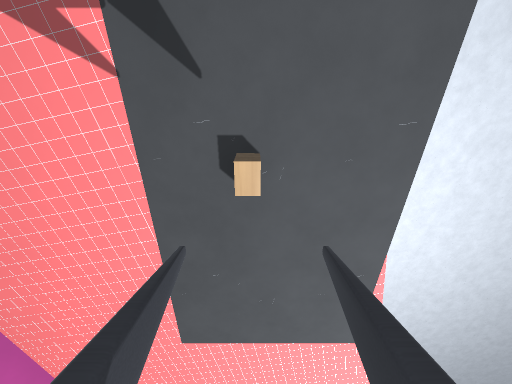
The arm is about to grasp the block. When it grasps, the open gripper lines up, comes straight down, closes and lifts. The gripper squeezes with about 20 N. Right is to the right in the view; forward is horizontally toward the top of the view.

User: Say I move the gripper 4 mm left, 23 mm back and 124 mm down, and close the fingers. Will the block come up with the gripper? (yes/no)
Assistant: yes
